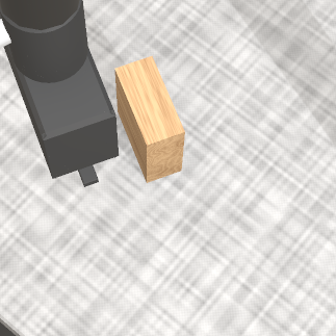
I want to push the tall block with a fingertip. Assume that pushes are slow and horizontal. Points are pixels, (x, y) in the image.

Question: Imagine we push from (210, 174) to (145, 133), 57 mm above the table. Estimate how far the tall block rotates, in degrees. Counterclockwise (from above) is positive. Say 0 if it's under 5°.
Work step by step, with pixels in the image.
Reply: In the image, it goes mostly left.
The center of mass is at (149, 121). Projected to the push's height, it's at (149, 108).
The push's line passes below the center of mass.
Pushing left, below the center of mass, turns it clockwise.
Answer: -15
